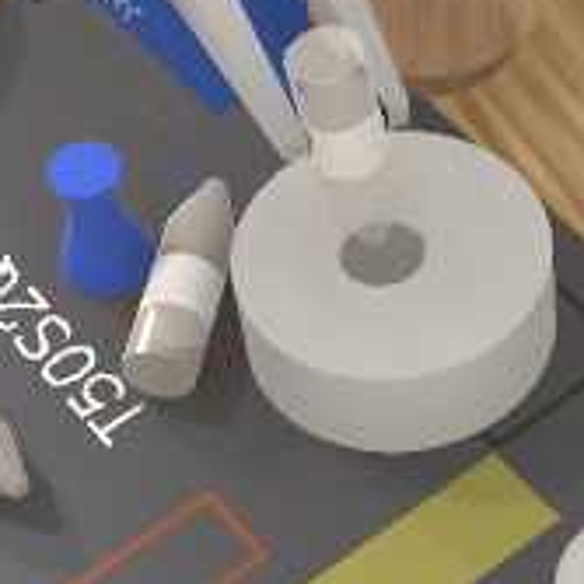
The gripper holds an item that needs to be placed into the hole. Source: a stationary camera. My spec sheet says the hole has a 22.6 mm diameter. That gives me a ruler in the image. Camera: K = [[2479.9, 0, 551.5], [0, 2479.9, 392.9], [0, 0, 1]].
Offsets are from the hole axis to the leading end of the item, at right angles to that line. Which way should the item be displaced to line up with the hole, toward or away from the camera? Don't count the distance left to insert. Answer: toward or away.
toward
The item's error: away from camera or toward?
Away from the camera.
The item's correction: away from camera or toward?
Toward the camera.
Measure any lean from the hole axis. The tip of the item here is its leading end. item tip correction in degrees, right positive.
-5
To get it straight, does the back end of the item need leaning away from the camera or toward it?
Toward the camera
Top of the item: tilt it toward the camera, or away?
Toward
